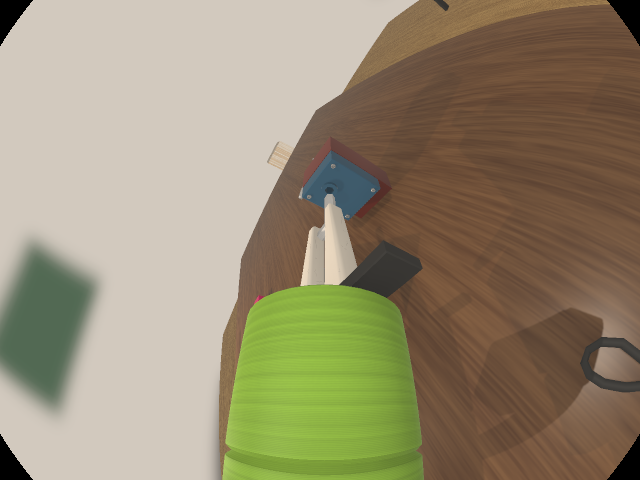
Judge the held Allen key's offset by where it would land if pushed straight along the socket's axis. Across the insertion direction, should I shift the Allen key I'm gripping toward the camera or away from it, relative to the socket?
I should shift it away from the camera.

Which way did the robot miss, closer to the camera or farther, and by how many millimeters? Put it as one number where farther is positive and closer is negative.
-11 mm
